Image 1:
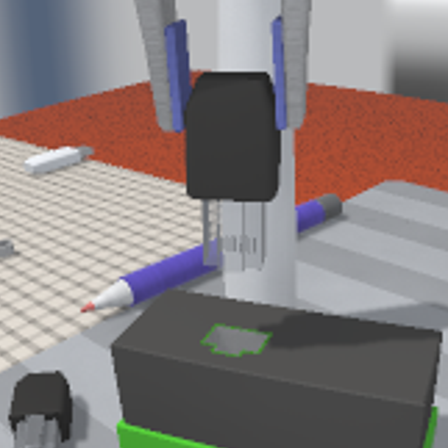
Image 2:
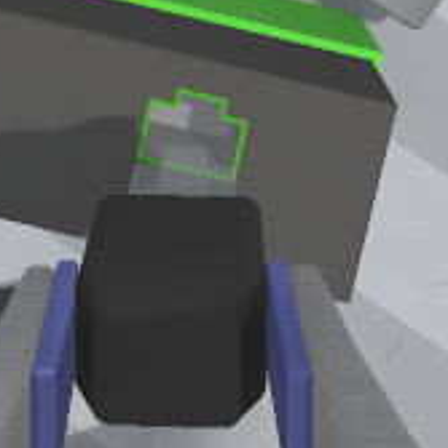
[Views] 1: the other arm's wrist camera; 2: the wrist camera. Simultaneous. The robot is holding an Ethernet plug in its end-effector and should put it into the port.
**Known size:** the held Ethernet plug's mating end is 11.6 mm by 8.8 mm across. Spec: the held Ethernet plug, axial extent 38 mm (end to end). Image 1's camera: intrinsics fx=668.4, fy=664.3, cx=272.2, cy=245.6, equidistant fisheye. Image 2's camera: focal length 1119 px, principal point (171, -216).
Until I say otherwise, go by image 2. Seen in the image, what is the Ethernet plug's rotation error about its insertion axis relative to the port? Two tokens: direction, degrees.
anticlockwise 13.3
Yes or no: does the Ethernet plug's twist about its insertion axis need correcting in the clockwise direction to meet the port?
Yes
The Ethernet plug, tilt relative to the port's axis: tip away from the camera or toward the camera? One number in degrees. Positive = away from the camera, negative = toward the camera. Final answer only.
-1.1
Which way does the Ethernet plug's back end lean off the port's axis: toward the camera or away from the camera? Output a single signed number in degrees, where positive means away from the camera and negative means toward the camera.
+1.1
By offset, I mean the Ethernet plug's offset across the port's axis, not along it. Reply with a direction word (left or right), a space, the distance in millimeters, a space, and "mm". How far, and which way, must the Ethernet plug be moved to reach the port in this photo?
right 0.7 mm
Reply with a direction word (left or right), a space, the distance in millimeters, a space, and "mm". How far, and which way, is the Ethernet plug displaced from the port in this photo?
left 0.7 mm
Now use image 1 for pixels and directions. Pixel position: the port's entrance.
(236, 338)
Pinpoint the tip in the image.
(235, 261)
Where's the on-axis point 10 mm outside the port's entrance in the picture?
(234, 298)
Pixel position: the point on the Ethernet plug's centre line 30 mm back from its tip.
(233, 115)
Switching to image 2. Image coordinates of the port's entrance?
(192, 140)
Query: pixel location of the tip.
(184, 191)
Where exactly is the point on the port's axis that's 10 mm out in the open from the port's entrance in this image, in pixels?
(191, 167)
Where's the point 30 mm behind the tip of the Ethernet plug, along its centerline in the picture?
(171, 326)
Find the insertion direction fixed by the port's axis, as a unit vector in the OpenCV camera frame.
[0.03, -0.02, 1.00]
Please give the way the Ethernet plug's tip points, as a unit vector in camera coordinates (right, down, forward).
[0.05, -0.04, 1.00]
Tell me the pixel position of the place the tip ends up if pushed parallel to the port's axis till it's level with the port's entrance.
(186, 137)
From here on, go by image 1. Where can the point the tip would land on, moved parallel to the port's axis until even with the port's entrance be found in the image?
(239, 339)
